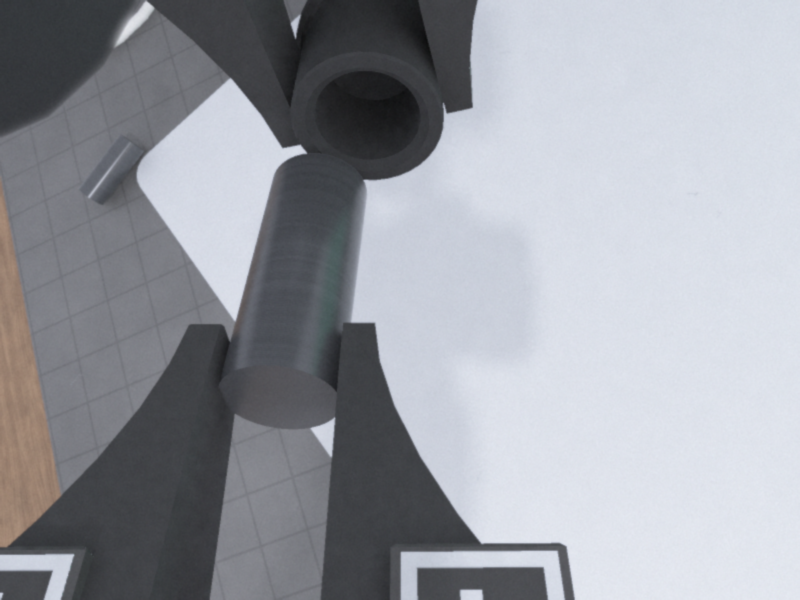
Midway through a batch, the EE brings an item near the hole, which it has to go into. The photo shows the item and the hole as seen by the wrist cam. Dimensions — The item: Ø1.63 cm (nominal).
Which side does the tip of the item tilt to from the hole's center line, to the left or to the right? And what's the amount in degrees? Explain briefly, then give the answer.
Tip at [319, 190]
30 mm back along its center line: [292, 331]
If it were straight, that would be at [300, 332]
The difference has a component of 7.5 px to the left
At about 7.06 px/mm, that's 7.5 / 7.06 = 1.1 mm
Its rear end leans asin(1.1 / 30) = 2° that way, so its tip points to the right
Answer: Right, 2°
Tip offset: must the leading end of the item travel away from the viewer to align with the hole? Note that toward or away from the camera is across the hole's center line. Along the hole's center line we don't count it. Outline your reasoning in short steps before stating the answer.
Tip at [319, 190], hole at [367, 123]
Gap along the axis ≈ 1.1 mm
Pushed straight in, it lands at [320, 186]
Its miss has a component of 69.1 px away from the viewer
Scale that way ≈ 4.8 px/mm
Offset = 69.1 / 4.8 = 14.4 mm
Answer: No
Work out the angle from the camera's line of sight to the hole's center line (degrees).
36°
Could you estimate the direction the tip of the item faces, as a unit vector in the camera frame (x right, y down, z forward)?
[0.05, -0.77, 0.63]
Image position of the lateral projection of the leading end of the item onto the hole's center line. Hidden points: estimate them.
[366, 127]
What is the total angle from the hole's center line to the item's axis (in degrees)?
2°
